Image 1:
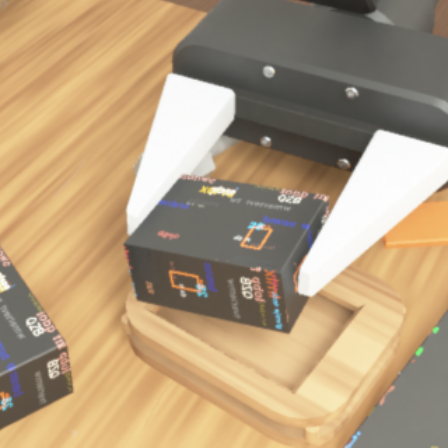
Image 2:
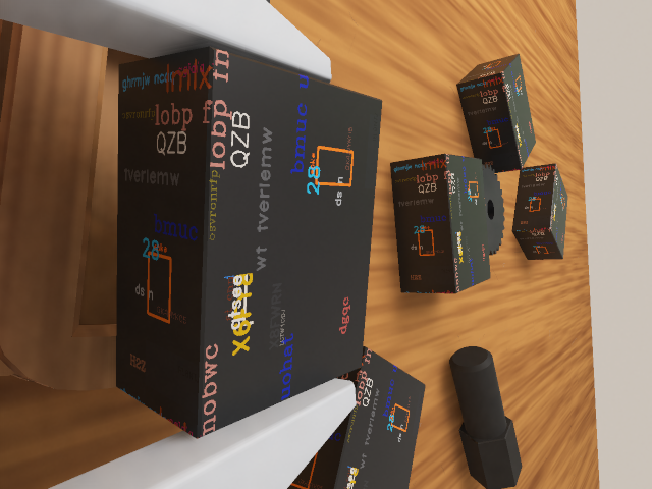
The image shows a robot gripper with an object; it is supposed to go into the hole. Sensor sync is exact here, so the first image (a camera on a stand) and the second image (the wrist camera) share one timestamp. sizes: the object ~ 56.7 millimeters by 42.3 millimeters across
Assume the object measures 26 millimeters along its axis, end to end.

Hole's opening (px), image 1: (255, 305)
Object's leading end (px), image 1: (236, 277)
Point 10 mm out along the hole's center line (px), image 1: (256, 285)
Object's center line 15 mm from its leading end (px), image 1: (231, 243)
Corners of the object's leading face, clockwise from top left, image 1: (192, 229), (333, 254), (289, 335), (137, 301)
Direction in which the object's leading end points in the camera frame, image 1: [0.13, 0.86, 0.49]
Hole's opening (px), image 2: (195, 193)
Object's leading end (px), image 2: (214, 228)
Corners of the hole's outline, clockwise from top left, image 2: (115, 24), (271, 103), (258, 324), (84, 325)
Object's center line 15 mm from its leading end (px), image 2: (263, 237)
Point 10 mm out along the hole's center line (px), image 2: (225, 188)
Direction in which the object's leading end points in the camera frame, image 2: [-0.77, -0.13, 0.63]
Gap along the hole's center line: 8.0 mm
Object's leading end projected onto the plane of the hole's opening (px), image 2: (190, 230)
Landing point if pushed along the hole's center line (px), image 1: (236, 293)
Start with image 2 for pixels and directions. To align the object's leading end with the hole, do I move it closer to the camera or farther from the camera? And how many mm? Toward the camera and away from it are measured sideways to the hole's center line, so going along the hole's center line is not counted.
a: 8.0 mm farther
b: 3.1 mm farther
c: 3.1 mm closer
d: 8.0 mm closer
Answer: b
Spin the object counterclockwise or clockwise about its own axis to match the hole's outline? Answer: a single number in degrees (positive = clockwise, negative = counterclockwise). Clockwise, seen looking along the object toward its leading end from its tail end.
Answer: 11
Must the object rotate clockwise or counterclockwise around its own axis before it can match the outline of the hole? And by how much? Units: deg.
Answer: 11° clockwise
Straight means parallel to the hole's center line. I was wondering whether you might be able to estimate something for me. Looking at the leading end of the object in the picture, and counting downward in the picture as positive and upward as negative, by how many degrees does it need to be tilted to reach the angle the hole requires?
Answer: +10°
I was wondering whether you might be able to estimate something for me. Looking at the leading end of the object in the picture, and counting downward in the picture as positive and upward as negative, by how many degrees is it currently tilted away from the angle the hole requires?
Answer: -10°
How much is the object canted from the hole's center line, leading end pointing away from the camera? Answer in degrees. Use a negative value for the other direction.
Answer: 4
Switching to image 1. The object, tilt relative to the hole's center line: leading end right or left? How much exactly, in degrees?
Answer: 8° right
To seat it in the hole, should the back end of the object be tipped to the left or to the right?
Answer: right
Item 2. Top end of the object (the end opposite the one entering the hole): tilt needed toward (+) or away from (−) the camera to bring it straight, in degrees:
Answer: 6°
